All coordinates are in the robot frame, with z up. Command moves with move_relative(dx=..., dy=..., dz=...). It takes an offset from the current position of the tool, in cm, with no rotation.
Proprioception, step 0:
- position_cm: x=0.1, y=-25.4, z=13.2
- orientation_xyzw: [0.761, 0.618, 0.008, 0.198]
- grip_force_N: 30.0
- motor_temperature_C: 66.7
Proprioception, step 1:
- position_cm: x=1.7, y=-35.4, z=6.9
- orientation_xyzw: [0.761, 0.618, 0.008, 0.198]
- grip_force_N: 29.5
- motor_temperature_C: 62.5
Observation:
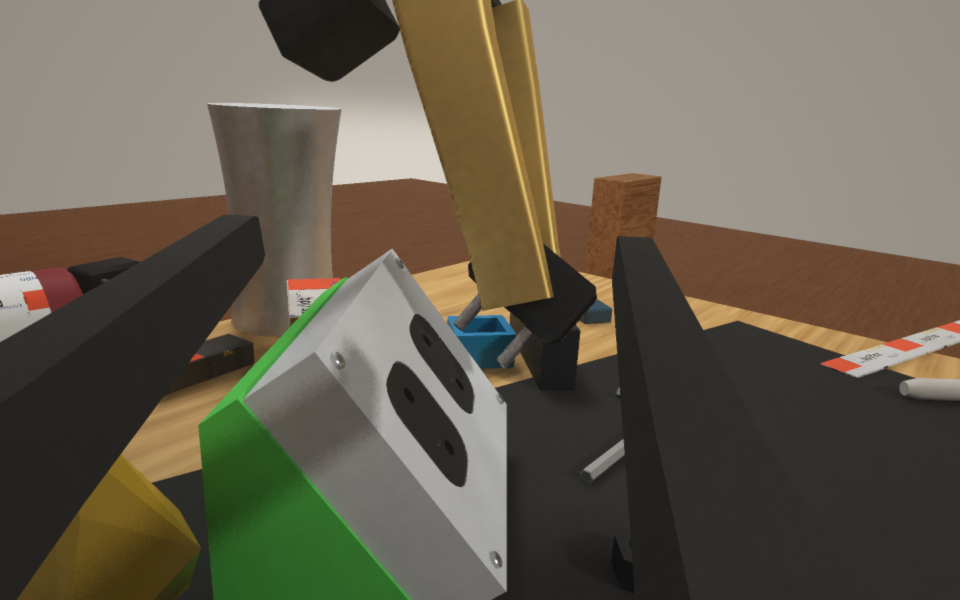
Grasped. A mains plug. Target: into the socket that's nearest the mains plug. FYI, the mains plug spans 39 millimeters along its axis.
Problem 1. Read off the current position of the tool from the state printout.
x=1.7, y=-35.4, z=6.9

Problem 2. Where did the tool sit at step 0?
x=0.1, y=-25.4, z=13.2
